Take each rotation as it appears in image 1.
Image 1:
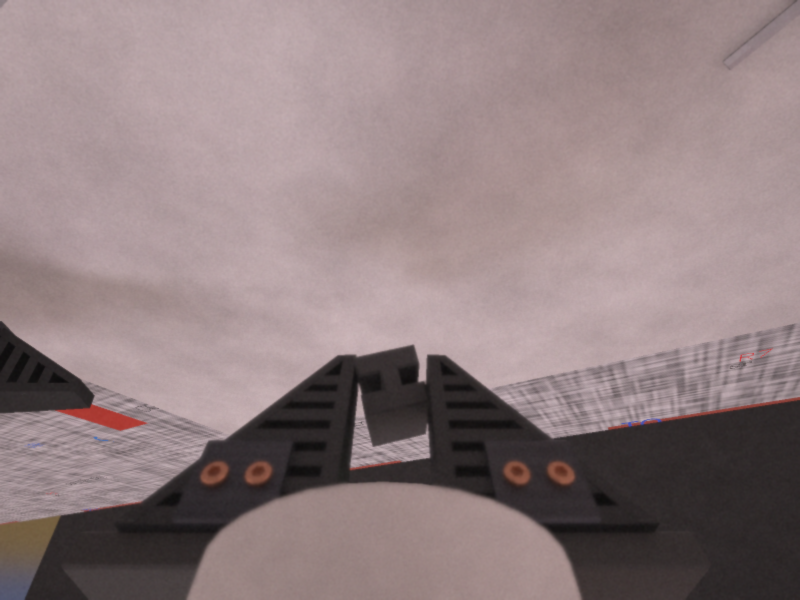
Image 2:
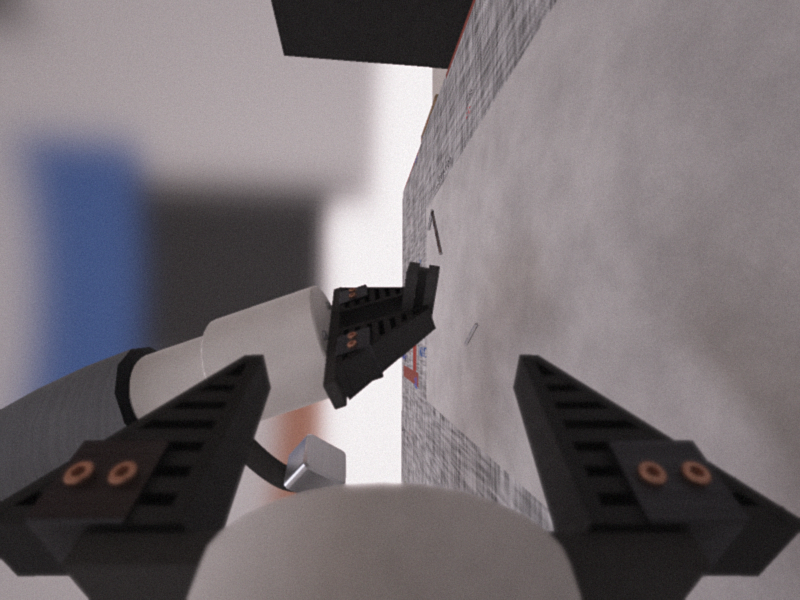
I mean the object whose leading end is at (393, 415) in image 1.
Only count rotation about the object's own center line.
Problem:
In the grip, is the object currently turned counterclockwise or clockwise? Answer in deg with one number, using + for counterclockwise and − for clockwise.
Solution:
+13
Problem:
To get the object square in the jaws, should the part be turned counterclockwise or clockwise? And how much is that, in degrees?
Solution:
Clockwise, 13°
